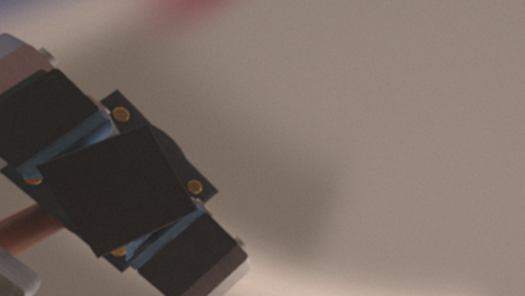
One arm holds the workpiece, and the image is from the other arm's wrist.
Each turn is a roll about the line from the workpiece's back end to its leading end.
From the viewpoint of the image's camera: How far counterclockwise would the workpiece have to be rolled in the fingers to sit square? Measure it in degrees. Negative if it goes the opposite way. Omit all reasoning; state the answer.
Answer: 15
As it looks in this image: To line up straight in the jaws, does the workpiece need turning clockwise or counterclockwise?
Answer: Counterclockwise
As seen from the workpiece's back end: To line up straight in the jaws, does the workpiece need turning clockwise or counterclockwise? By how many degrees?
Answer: Clockwise, 15°
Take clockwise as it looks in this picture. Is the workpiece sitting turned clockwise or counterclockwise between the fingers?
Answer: Clockwise
